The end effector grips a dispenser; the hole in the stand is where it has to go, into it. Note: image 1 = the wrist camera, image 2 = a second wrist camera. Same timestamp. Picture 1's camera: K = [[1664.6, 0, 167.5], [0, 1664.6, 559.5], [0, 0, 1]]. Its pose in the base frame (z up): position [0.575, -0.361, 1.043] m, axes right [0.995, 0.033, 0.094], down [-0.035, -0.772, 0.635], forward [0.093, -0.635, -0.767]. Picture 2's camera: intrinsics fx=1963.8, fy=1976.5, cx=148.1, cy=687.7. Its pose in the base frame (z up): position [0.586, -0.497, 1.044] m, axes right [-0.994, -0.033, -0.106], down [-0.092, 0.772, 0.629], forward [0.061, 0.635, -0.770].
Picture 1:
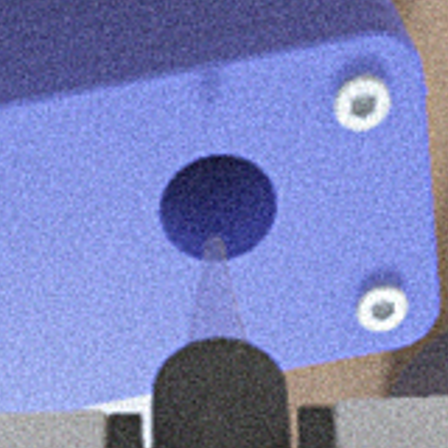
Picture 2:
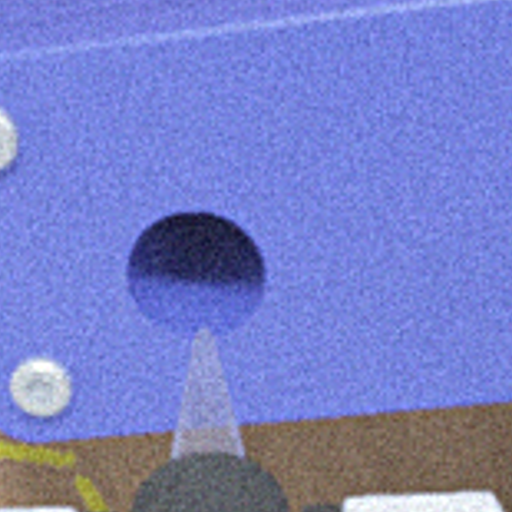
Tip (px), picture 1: (214, 241)
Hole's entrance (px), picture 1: (218, 208)
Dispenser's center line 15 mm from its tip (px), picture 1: (217, 337)
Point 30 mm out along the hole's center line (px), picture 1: (266, 403)
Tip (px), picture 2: (204, 335)
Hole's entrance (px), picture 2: (196, 276)
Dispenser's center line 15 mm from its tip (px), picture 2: (207, 450)
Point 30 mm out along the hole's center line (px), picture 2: (154, 504)
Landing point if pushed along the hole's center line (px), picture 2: (212, 287)
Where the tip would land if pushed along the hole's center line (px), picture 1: (204, 200)
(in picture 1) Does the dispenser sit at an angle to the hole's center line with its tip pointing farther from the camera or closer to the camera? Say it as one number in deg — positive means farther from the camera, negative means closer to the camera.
+1
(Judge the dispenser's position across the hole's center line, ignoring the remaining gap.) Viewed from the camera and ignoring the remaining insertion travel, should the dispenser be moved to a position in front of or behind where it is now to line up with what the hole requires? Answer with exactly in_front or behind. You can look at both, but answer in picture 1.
behind
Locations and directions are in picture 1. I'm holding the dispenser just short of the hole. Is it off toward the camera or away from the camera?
It's off toward the camera.
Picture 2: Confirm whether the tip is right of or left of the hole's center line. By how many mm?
1.3 mm right
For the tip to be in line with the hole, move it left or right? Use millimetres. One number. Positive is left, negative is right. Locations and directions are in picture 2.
+1.3
